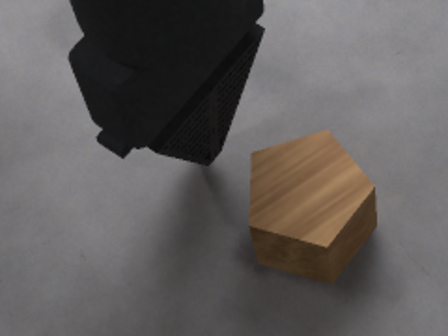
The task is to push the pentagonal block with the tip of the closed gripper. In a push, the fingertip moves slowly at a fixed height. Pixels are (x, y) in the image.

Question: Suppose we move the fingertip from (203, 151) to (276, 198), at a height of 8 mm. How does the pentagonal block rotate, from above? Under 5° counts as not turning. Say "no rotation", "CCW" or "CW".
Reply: no rotation
